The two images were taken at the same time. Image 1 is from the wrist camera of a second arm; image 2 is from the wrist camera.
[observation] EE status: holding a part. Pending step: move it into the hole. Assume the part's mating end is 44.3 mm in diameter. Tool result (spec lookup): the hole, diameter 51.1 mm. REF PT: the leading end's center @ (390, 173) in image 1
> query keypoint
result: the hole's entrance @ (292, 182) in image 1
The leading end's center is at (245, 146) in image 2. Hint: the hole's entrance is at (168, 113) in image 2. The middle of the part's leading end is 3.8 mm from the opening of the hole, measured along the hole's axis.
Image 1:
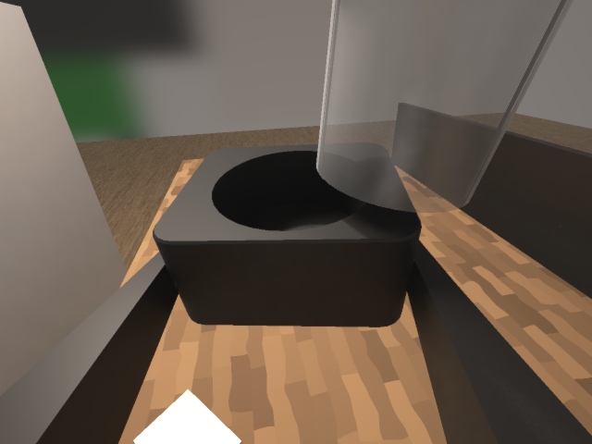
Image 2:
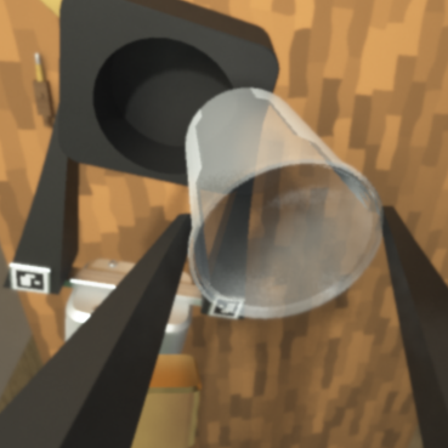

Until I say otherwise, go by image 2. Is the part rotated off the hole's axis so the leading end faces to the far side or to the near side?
far side
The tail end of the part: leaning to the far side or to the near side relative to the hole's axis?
near side
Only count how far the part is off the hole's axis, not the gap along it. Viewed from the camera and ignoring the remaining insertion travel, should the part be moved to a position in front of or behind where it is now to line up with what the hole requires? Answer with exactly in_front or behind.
in_front
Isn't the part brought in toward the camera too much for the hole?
No
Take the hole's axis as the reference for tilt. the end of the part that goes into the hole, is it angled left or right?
left
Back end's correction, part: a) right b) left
b
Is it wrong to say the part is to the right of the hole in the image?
No
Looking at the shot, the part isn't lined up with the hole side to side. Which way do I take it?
Left
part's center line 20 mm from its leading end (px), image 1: (410, 102)
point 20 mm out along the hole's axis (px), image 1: (286, 119)
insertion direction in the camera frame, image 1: [0.07, 0.81, 0.59]
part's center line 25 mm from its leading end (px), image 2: (260, 179)
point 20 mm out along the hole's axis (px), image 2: (160, 137)
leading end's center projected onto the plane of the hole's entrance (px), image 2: (245, 142)
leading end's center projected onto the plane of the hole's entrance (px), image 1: (388, 184)
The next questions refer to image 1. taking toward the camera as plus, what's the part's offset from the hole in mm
+1 mm
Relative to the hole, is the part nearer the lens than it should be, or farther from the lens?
Nearer
